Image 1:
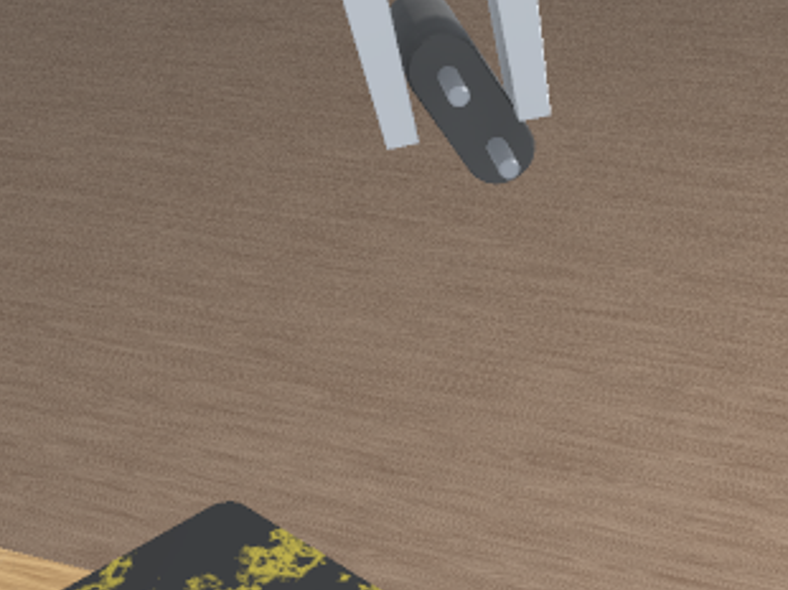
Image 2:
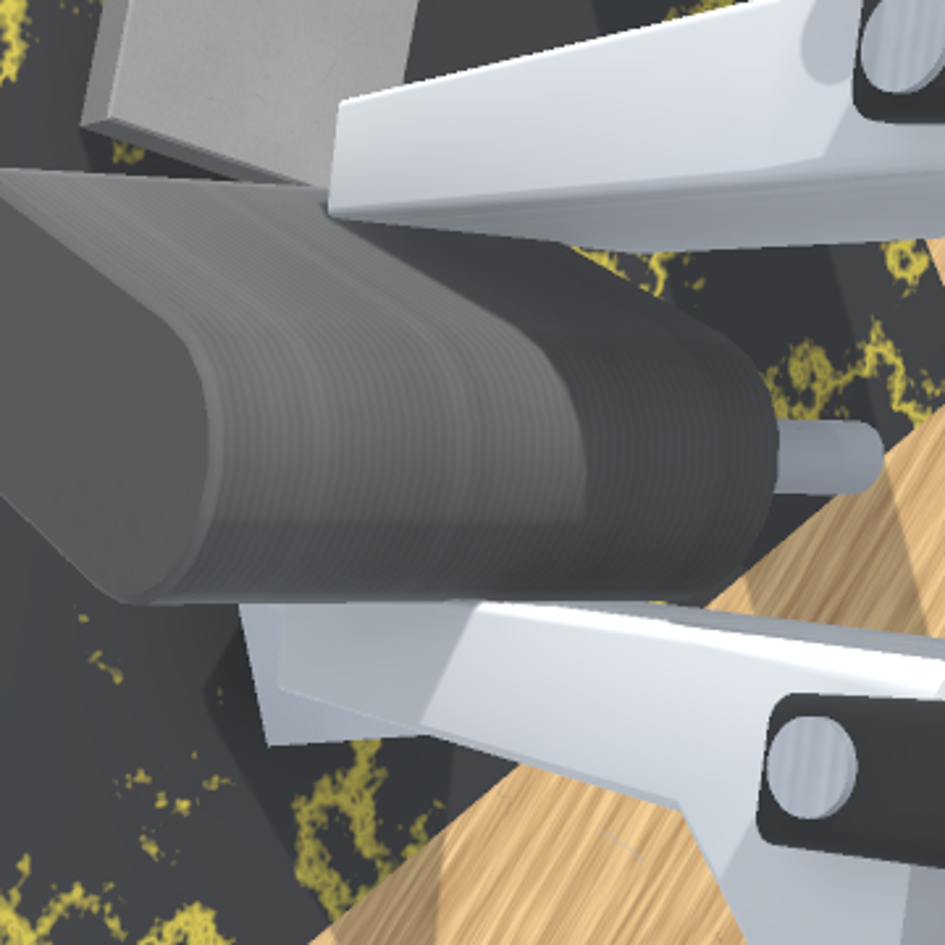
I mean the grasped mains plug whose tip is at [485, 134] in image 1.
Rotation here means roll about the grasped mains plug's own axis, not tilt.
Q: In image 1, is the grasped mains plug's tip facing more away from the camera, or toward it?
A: Toward
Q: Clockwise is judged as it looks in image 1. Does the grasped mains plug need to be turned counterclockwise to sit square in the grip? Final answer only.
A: No
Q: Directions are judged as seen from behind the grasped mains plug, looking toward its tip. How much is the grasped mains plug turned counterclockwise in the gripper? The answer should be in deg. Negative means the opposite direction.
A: -22.4
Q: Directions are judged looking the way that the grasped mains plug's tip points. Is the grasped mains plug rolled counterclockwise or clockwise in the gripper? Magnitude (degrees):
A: Clockwise, 22.4°
